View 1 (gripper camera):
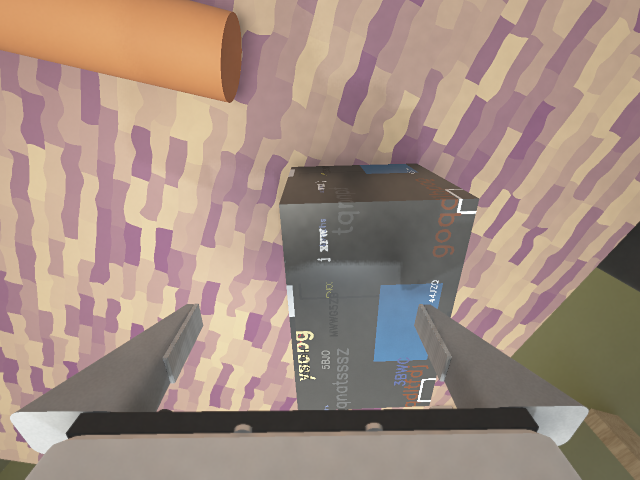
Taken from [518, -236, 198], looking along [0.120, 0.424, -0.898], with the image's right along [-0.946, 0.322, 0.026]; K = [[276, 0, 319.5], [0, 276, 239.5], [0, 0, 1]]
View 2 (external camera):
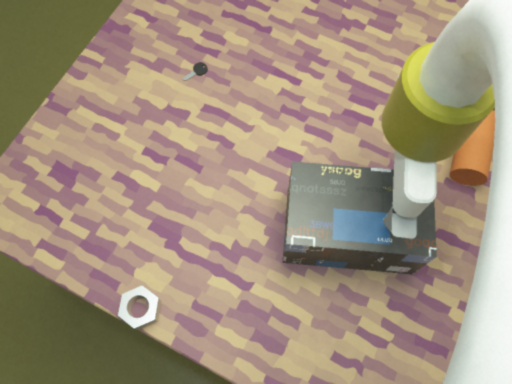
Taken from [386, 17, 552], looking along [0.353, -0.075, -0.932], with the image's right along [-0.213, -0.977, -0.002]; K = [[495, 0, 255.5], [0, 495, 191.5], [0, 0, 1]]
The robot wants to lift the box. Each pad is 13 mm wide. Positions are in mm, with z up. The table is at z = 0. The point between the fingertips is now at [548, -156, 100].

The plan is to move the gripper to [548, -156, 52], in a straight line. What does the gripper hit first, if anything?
The box
